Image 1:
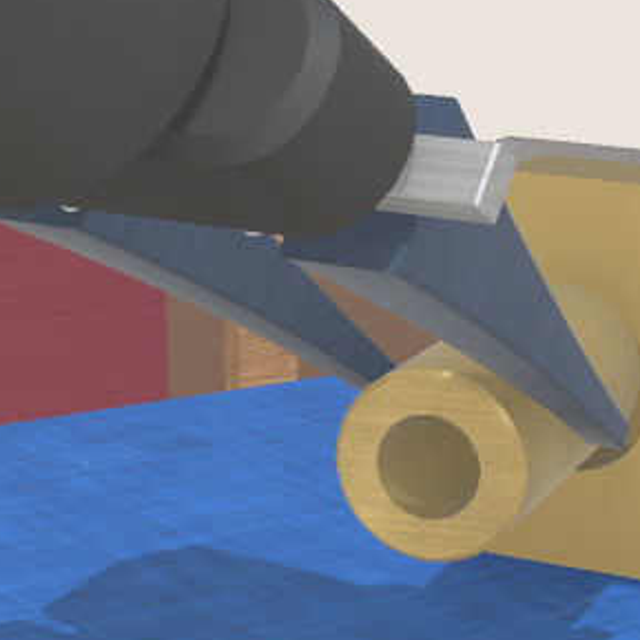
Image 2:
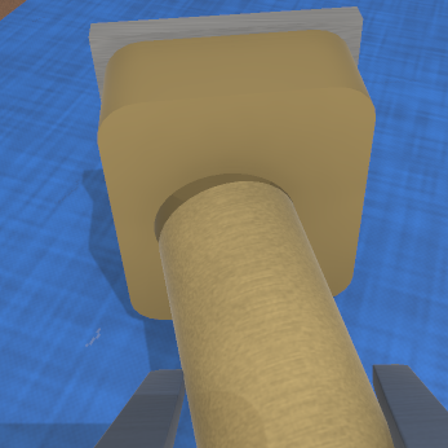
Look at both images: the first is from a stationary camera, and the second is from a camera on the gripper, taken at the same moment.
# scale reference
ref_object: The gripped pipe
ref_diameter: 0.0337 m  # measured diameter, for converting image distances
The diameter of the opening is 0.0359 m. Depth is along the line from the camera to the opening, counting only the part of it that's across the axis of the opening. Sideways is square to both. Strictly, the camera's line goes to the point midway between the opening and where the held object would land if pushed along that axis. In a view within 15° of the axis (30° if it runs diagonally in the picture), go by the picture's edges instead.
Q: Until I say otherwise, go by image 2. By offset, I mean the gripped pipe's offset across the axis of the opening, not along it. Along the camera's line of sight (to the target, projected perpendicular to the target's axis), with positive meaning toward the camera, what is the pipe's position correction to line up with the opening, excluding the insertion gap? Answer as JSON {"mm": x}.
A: {"mm": -5}
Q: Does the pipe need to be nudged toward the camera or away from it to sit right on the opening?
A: Away from it
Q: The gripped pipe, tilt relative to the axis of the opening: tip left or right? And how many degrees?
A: 9 degrees left
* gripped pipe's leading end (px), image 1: (558, 368)
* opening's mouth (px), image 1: (569, 384)
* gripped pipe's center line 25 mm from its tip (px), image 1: (520, 397)
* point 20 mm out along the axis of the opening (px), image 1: (526, 405)
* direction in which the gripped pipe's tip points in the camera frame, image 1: [0.27, -0.31, 0.91]
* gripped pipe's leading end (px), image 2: (229, 232)
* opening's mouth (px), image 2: (226, 224)
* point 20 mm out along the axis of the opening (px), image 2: (233, 292)
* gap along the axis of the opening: 7 mm
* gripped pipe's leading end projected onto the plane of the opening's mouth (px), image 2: (226, 211)
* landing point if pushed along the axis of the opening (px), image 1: (572, 361)
